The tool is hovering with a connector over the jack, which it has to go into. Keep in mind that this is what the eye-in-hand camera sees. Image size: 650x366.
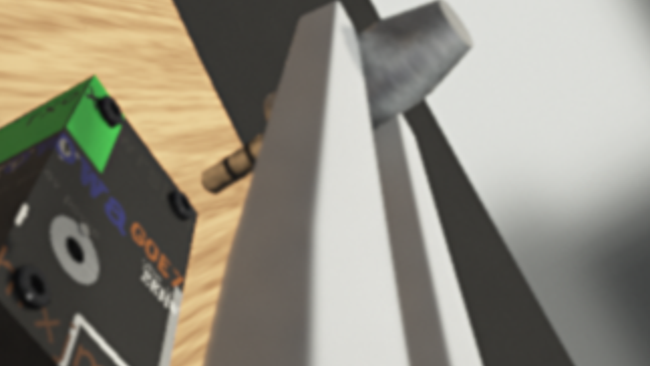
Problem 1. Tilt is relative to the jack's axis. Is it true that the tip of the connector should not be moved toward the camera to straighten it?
No
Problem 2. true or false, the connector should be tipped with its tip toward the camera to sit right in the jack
true
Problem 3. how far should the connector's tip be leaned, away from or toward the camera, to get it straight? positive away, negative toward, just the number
-9°
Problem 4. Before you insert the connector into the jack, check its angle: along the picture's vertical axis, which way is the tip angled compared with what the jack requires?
Down
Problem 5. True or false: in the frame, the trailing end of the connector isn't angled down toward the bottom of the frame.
True
